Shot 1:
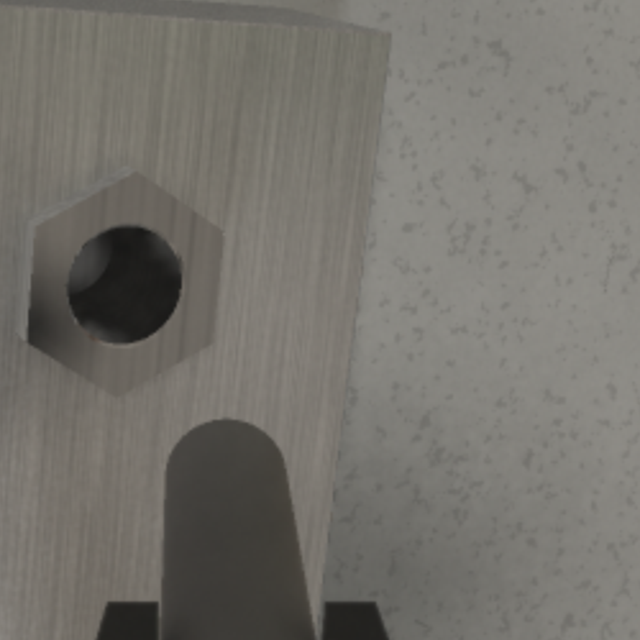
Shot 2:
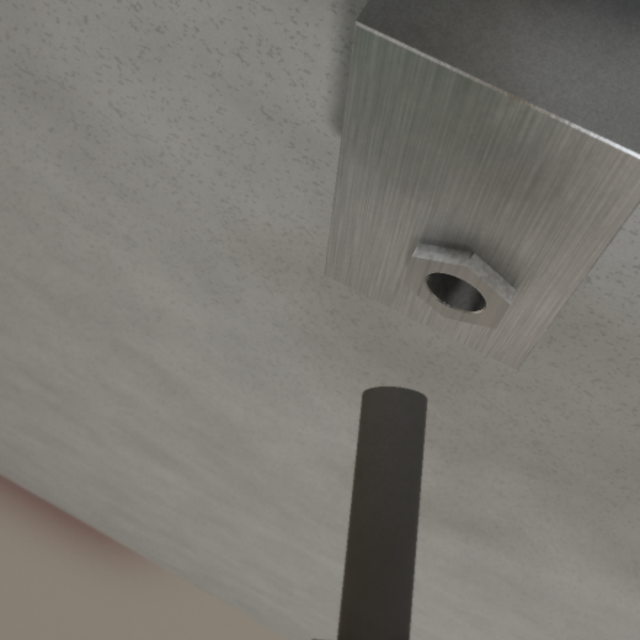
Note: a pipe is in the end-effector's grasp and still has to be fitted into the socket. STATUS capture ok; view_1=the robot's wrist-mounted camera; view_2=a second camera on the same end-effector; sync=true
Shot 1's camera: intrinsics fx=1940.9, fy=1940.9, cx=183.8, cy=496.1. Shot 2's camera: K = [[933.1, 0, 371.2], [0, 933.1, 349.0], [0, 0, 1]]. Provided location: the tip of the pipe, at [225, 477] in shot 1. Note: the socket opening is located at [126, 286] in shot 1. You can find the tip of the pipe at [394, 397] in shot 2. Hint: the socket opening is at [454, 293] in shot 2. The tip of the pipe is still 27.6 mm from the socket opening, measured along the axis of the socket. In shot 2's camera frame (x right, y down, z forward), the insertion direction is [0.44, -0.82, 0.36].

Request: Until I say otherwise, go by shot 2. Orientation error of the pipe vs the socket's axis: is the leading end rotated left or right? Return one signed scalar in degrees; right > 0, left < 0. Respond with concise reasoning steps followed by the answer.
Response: Leading end at [394, 397]
30 mm back along its center line: [378, 582]
If it were straight, that would be at [310, 561]
The difference has a component of 70.2 px right
At about 6.54 px/mm, that's 70.2 / 6.54 = 10.7 mm
Its rear end leans asin(10.7 / 30) = 21° that way, so its leading end points left
Answer: -21
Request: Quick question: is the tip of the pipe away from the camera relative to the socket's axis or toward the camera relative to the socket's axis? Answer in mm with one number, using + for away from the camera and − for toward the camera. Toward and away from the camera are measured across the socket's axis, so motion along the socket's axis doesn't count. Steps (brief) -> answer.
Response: Shot 2: leading end at [394, 397], socket at [454, 293]
Shot 1: leading end at [225, 477], socket at [126, 286]
Let g be the gap along the axis, d the offset away from shot 2's camera, and s the offset to the right in shot 2
s ≈ -1.1 mm
In shot 2 it looks 19.7 mm out along the axis: 0.89 g + 0.45 d = 19.7
In shot 1 it looks 9.2 mm across the axis (down is positive): -0.88 d + 0.48 s = 9.2
Solving: g = 27.7 mm, d = -11.1 mm
Answer: -11.1
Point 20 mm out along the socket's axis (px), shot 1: [199, 335]
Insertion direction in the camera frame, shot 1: [-0.36, -0.32, 0.88]
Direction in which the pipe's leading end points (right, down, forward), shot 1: [0.00, -0.30, 0.95]
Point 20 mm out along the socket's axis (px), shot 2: [409, 383]
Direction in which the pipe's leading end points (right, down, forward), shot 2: [0.09, -0.93, 0.36]
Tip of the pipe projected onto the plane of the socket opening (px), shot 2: [462, 265]
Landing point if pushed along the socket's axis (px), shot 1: [124, 394]
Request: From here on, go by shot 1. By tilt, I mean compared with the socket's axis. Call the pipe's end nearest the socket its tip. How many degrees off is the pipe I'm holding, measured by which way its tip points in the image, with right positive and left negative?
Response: 21°
